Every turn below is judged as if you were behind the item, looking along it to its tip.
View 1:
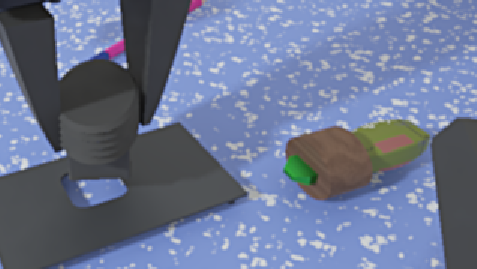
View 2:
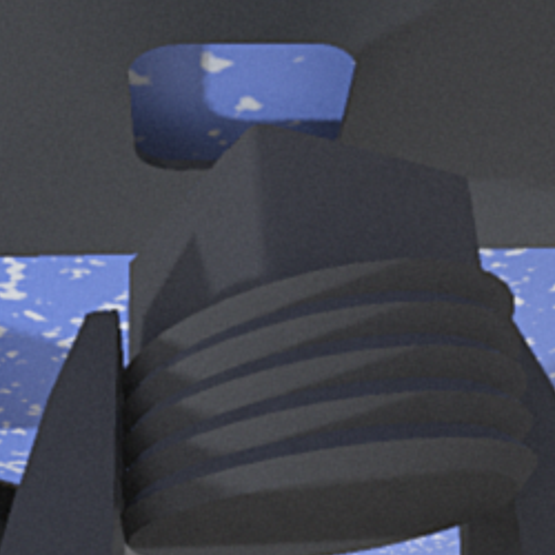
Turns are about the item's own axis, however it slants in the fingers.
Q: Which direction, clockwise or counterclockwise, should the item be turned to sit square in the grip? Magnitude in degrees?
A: Counterclockwise, 24 deg
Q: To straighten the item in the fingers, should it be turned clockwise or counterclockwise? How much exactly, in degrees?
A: Counterclockwise, 24 deg
